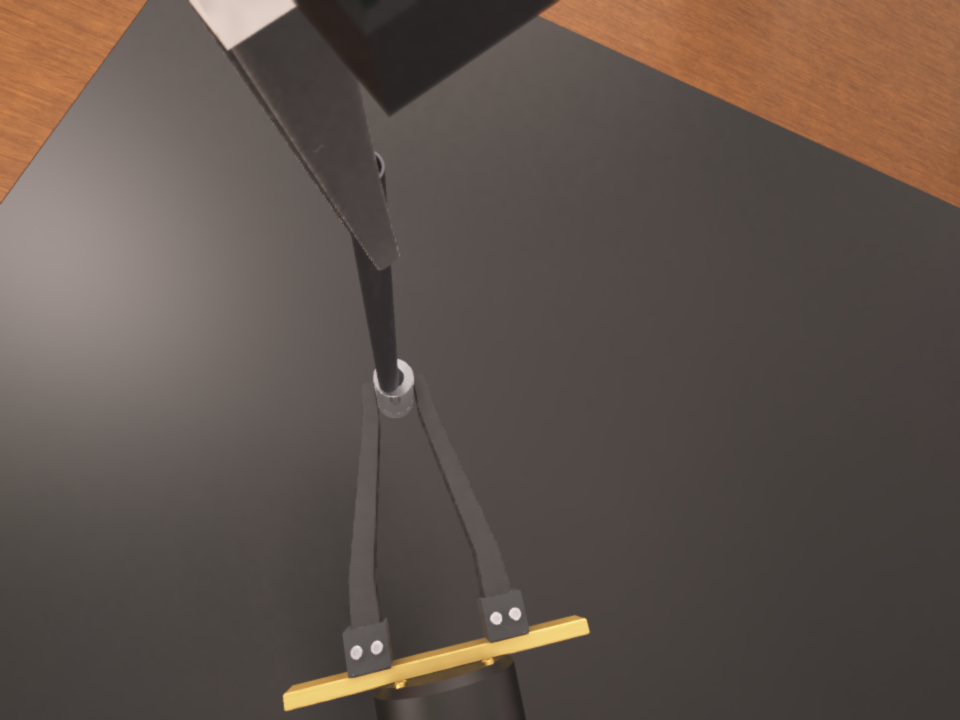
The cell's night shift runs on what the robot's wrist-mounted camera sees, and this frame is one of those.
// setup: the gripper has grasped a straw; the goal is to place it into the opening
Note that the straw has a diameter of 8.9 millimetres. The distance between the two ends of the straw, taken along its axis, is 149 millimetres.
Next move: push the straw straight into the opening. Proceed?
No. Move the straw 2.4 mm right and 2.9 mm away from the camera. Then guide it straight in.
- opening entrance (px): [393, 377]
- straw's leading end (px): [388, 382]
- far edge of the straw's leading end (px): [387, 373]
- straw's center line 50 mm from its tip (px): [383, 343]
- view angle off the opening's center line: 17.2 degrees
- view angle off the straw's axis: 16.7 degrees
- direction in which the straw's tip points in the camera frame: [-0.11, 0.31, 0.94]
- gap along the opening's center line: 2.0 mm
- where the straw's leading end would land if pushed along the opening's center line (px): [388, 384]
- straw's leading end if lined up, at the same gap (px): [393, 376]
